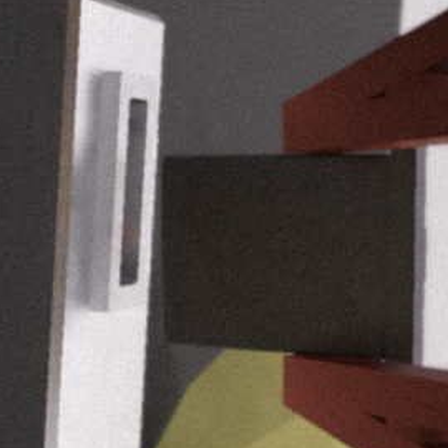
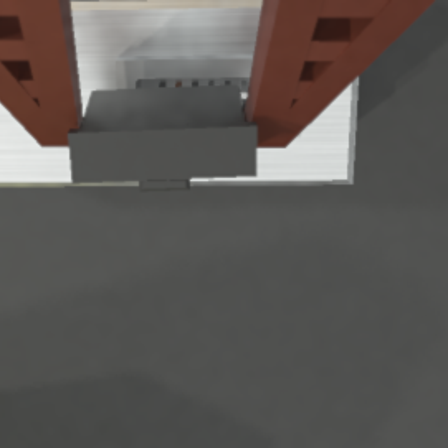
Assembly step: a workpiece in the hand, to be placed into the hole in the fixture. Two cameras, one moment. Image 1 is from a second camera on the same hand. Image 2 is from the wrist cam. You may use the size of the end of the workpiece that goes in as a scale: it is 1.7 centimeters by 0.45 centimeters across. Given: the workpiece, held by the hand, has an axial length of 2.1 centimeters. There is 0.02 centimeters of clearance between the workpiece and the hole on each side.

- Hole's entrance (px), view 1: (133, 192)
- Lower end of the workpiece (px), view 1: (169, 248)
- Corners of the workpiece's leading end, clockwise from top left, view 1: (161, 155), (178, 155), (177, 338), (160, 344)
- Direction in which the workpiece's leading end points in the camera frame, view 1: [-0.86, -0.02, 0.52]
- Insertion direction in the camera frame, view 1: [-0.86, -0.07, 0.51]
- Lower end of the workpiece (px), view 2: (165, 106)
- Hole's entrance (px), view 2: (209, 99)
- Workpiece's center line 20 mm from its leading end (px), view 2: (163, 151)
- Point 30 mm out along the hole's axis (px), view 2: (200, 168)
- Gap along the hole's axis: 3.7 mm
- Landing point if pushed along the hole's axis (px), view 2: (167, 99)
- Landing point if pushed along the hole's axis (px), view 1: (130, 245)
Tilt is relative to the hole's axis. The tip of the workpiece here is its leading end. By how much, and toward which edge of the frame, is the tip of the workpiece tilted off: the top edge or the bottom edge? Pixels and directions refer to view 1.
3° toward the bottom edge
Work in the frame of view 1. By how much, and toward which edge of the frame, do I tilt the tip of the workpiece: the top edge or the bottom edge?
3° toward the top edge
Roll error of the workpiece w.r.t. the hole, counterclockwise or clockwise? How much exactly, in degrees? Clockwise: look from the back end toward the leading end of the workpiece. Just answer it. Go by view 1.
Counterclockwise, 1 degree
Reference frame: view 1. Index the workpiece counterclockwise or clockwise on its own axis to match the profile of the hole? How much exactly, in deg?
Clockwise, 1 degree
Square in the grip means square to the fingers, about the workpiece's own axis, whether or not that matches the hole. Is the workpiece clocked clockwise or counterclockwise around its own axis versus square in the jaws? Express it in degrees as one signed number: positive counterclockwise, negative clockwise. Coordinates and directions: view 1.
3
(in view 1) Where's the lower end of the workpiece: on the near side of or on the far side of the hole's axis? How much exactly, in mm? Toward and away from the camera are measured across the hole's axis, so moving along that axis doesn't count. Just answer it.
Far side, 0.3 mm
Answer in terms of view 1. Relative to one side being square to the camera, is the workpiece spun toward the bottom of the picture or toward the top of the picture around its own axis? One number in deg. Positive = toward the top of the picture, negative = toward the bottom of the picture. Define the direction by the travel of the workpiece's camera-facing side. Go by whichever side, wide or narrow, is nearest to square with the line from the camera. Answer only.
-4
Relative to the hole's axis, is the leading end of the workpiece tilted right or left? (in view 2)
Left
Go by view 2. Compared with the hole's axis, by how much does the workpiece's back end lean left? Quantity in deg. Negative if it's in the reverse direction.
-3
